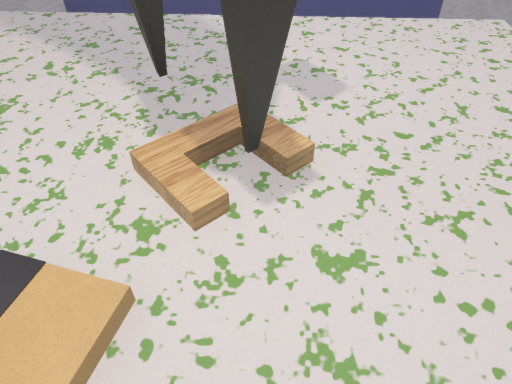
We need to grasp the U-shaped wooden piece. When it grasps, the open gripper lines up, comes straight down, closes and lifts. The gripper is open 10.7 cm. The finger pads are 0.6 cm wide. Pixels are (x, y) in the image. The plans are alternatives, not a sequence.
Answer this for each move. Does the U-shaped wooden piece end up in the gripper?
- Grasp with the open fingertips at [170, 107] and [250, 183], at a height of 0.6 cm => Yes.
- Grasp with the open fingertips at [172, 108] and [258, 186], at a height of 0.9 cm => Yes.
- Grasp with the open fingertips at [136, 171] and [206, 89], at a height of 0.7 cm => No.
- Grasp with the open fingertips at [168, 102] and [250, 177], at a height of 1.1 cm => Yes.
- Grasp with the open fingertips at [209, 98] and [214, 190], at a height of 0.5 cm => No.
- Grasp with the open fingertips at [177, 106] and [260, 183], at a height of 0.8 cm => Yes.
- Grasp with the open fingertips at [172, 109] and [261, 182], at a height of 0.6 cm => Yes.
